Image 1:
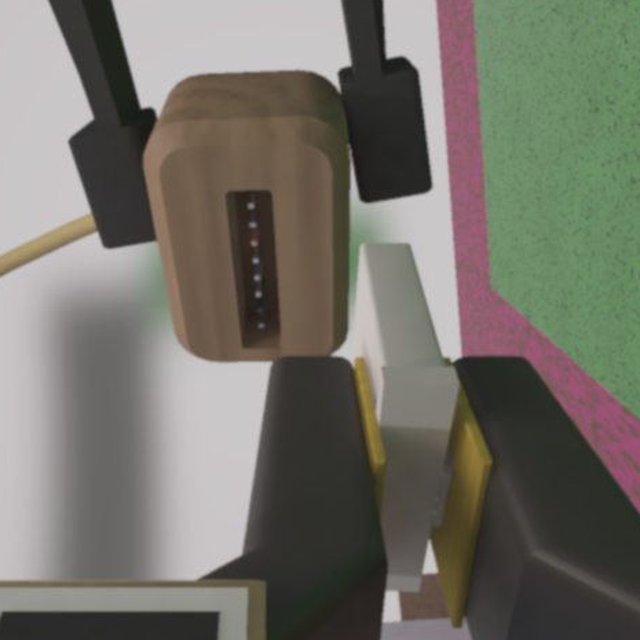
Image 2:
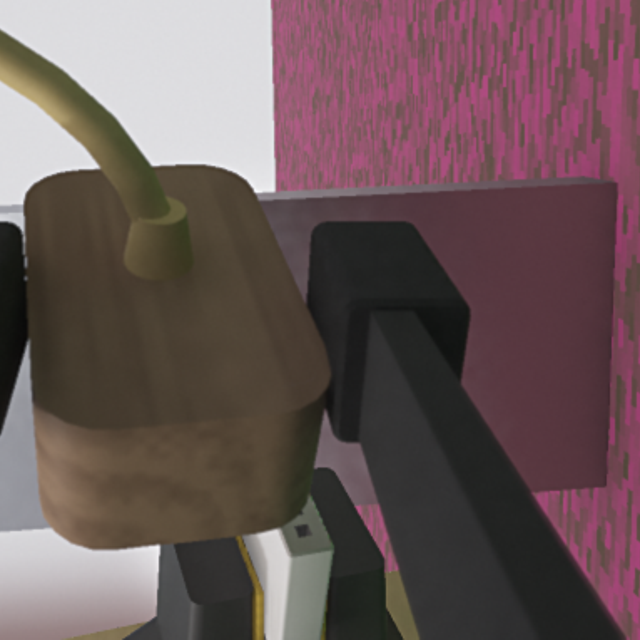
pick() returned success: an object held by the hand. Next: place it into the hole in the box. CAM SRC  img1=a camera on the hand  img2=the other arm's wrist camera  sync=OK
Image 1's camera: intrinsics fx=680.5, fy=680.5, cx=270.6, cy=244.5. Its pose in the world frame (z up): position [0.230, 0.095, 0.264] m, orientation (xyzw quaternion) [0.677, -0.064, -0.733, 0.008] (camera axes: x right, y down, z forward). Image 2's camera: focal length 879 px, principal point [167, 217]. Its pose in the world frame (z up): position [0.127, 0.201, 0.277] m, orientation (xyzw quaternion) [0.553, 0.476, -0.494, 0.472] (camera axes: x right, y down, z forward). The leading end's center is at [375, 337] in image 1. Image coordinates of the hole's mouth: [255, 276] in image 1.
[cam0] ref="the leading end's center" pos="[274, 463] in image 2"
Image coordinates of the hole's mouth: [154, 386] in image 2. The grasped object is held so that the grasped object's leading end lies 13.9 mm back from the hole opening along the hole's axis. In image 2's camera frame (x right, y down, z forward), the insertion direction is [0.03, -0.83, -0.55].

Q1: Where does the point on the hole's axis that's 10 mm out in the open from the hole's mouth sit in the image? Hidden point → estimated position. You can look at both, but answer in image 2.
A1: [152, 447]
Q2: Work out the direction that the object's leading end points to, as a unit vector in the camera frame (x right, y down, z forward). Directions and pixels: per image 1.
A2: [0.02, -0.53, 0.85]
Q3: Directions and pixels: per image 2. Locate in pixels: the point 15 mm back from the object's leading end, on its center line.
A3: [267, 544]
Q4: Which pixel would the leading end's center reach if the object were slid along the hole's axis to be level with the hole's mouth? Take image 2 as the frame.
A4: [286, 381]
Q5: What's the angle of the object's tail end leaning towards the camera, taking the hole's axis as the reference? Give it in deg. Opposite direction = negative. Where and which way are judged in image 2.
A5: 3
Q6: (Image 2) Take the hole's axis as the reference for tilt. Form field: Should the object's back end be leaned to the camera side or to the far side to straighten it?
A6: The back end should be leaned 3° to the far side.
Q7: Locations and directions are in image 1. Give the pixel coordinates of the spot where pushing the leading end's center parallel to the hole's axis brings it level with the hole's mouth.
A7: [367, 267]
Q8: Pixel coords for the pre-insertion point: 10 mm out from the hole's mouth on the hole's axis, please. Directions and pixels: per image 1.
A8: [251, 324]
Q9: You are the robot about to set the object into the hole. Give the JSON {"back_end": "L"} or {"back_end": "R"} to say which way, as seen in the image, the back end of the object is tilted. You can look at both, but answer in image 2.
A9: {"back_end": "R"}
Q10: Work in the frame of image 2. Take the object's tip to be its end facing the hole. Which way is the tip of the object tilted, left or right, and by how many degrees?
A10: Left, 2 degrees
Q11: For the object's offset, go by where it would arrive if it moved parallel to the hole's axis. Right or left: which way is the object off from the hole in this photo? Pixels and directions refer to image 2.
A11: It's off to the right.
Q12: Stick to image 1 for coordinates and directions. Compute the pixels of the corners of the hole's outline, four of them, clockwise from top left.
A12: [224, 190], [272, 189], [282, 348], [241, 349]
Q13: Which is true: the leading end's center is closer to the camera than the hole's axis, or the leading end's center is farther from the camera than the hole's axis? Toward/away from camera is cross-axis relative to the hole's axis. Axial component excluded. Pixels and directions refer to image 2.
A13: Farther
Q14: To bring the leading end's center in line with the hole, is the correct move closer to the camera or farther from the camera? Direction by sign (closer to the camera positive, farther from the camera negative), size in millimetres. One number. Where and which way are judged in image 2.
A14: 3
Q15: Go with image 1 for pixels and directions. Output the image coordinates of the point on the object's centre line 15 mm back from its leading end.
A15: [392, 433]
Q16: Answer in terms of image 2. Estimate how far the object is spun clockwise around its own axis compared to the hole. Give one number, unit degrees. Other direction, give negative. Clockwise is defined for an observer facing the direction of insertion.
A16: 3
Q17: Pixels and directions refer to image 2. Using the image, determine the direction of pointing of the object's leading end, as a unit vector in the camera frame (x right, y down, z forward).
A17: [0.00, -0.86, -0.51]
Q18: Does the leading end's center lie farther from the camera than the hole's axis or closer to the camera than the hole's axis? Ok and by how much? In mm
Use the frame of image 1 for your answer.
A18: 1 mm closer
